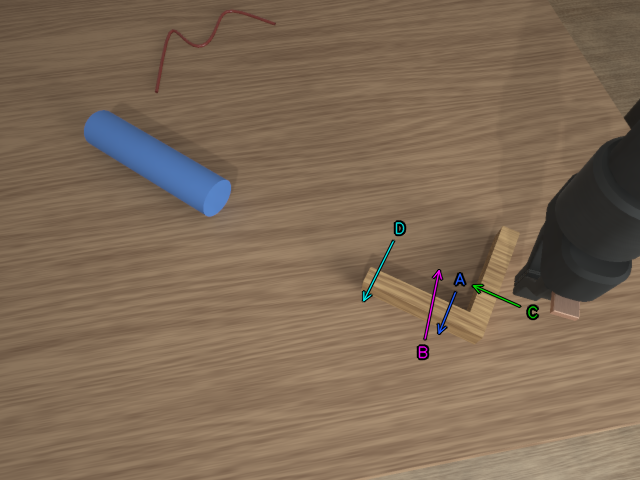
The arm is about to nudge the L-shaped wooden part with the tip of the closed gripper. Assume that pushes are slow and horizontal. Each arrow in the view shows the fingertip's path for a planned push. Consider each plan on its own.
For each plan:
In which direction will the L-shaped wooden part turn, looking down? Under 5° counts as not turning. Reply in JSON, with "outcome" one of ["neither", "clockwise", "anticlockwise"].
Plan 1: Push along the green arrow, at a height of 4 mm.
{"outcome": "anticlockwise"}
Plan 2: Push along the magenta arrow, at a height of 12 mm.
{"outcome": "clockwise"}
